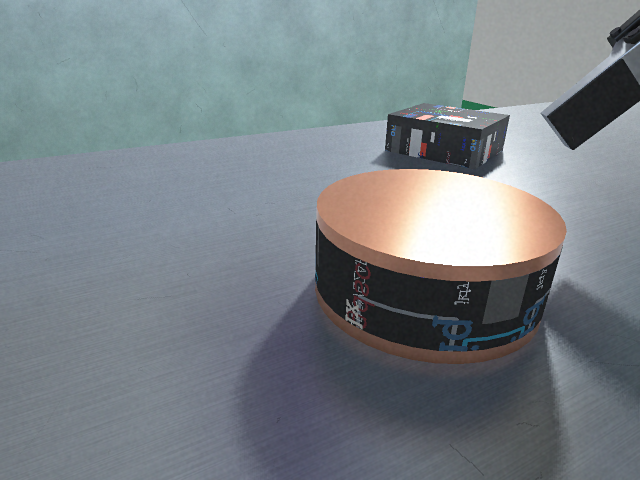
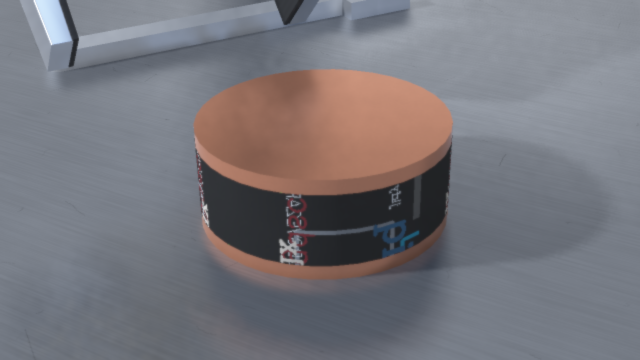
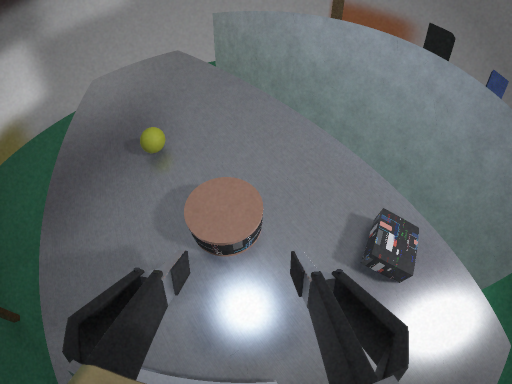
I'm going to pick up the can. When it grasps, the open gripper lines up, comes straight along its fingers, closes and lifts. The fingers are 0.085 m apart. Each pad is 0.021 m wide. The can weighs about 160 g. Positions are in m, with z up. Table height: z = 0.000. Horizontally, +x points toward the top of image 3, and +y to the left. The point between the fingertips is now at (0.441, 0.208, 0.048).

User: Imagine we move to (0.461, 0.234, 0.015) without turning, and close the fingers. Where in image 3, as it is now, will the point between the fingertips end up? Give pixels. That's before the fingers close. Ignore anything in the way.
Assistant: (216, 255)

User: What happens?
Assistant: A finger catches its edge, and pushes it aside.
